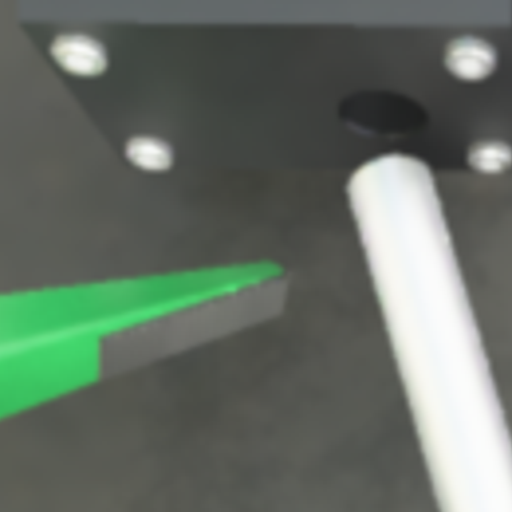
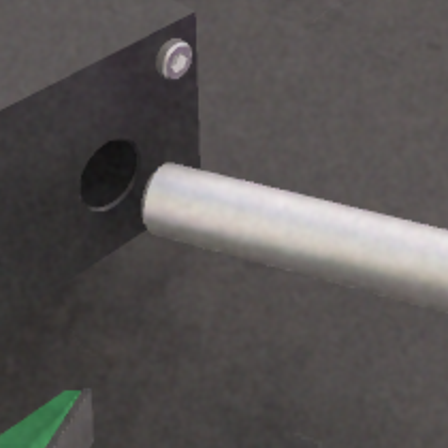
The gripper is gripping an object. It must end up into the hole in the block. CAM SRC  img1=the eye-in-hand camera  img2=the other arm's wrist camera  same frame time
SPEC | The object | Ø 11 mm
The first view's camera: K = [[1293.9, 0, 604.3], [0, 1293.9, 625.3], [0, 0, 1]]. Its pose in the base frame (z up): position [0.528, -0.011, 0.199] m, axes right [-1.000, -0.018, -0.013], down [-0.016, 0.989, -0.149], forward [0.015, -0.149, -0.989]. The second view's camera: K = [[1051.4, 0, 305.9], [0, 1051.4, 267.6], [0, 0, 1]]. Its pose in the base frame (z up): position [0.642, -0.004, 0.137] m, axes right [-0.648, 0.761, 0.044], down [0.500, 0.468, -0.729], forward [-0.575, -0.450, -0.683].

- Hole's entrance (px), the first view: (383, 115)
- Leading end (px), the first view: (387, 176)
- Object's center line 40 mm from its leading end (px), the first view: (467, 447)
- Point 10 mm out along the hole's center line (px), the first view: (380, 184)
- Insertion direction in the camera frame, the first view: [0.02, -0.99, 0.15]
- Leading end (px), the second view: (156, 197)
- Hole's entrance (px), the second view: (110, 175)
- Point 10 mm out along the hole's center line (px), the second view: (156, 204)
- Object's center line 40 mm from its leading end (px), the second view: (413, 263)
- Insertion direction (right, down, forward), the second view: [-0.76, -0.47, 0.45]
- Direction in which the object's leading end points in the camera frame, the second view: [-0.92, -0.25, 0.29]
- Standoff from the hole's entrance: 9 mm
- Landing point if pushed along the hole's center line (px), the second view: (115, 171)
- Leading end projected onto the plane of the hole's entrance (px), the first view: (390, 114)
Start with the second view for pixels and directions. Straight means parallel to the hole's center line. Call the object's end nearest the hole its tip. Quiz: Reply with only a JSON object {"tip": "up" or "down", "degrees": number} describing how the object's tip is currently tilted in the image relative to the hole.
{"tip": "down", "degrees": 16}
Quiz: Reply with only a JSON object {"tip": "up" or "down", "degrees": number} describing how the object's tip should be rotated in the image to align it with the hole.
{"tip": "up", "degrees": 16}
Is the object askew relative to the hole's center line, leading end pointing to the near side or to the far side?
Near side
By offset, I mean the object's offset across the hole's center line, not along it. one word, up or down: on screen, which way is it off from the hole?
up
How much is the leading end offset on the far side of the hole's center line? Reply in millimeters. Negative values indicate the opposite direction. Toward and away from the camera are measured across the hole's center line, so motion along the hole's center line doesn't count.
0
